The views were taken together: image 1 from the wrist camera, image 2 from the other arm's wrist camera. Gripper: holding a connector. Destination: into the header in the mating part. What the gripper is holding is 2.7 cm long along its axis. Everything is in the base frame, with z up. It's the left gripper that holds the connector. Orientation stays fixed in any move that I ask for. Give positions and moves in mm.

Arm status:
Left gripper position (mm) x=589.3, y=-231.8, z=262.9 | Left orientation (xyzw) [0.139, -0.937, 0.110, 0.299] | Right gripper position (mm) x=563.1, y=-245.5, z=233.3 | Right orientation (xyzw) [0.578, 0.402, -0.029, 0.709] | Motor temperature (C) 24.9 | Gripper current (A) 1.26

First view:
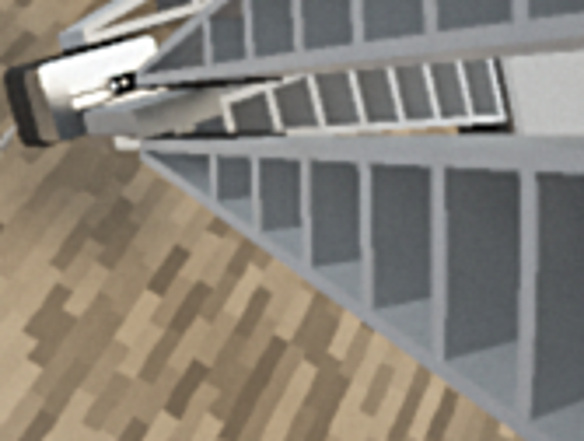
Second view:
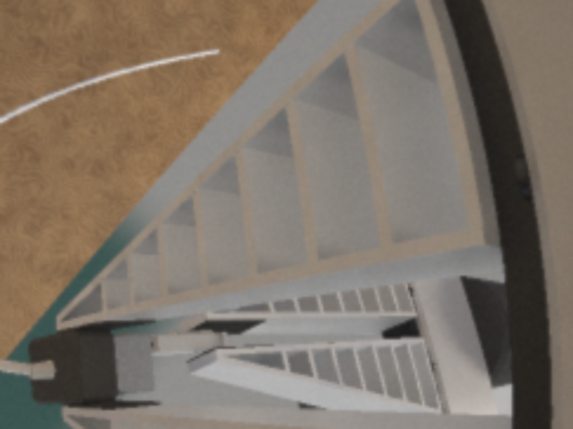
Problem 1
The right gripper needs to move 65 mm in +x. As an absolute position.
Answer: x=628.1, y=-245.5, z=233.3
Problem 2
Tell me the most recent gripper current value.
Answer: 1.26 A
